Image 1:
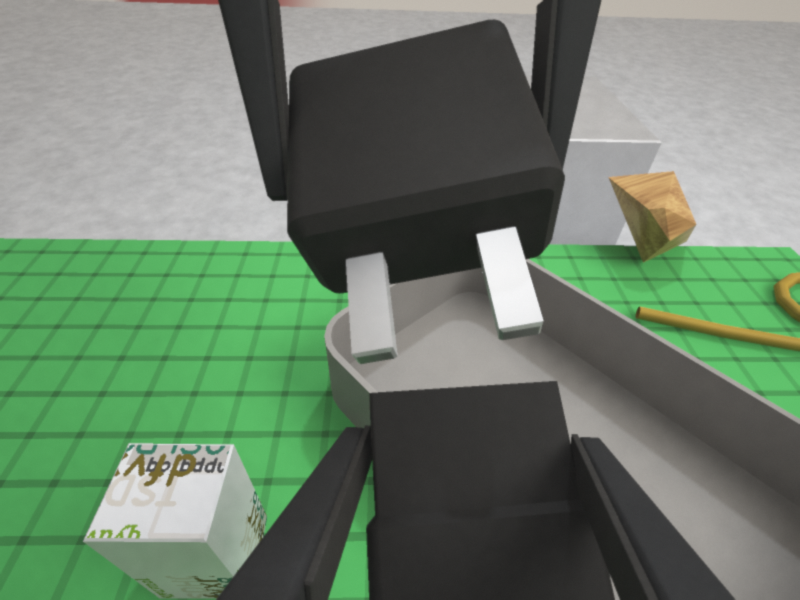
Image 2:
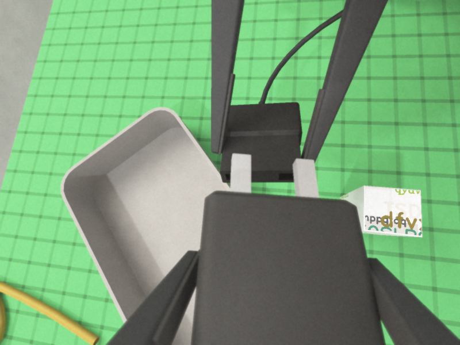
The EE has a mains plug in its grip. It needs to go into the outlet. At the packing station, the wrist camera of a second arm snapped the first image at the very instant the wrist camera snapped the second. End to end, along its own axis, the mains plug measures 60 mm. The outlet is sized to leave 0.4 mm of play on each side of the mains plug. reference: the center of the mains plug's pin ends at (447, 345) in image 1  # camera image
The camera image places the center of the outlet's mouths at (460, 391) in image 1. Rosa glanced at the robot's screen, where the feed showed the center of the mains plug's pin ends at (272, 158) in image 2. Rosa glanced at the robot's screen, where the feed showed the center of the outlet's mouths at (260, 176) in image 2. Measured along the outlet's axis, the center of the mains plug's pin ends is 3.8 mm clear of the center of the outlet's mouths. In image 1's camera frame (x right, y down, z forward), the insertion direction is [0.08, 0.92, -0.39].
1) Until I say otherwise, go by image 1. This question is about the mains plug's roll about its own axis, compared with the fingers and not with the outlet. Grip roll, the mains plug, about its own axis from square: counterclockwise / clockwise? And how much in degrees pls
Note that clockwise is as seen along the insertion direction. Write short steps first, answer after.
Across its tip, its midline runs from (355, 361) to (542, 329)
Square in the fingers, that would run from (352, 353) to (538, 338)
So it's rolled about 13° clockwise
Final answer: 13° clockwise

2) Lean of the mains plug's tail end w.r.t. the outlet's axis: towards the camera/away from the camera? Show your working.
Tip at (447, 345)
50 mm back along its center line: (407, 120)
If it were straight, that would be at (416, 97)
The difference has a component of 19.8 px away from the camera
At about 3.91 px/mm, that's 19.8 / 3.91 = 5.1 mm
Its tail end leans asin(5.1 / 50) = 6° that way, so its tip points towards the camera
Final answer: Away

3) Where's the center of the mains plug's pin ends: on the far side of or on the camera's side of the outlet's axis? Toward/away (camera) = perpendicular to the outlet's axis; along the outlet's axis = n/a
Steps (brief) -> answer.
Image 1: tip at (447, 345), outlet at (460, 391)
Image 2: tip at (272, 158), outlet at (260, 176)
Let g be the gap along the axis, d the offset away from image 1's camera, and s the offset to the right in image 1
s ≈ -1.3 mm
In image 1 it looks 6.9 mm out along the axis: 0.98 g - 0.18 d = 6.9
In image 2 it looks -6.4 mm out along the axis: 0.83 g + 0.56 d - 0.09 s = -6.4
Solving: g = 3.9 mm, d = -17.3 mm
Final answer: Camera's side

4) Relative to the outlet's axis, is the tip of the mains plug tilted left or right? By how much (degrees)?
3° right

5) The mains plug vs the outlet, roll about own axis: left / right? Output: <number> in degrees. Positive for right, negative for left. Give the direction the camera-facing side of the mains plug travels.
-13

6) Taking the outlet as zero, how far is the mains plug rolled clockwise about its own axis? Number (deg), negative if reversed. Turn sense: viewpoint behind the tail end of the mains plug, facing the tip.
13
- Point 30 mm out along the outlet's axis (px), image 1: (442, 247)
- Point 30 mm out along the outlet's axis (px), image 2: (259, 248)
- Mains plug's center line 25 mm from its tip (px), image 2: (275, 228)
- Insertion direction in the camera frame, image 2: [0.08, -0.82, 0.57]
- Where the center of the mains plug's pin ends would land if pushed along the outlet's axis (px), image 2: (272, 150)
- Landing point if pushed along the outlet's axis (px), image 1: (450, 370)
